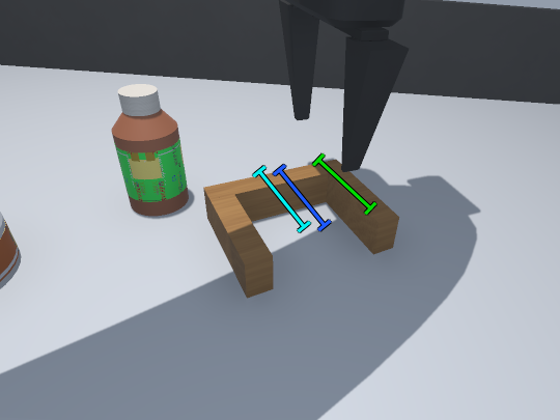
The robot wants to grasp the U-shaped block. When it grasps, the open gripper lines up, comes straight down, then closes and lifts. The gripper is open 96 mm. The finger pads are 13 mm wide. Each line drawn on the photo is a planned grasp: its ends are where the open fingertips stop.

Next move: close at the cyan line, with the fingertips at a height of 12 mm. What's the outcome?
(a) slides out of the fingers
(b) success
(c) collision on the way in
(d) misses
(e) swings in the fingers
b
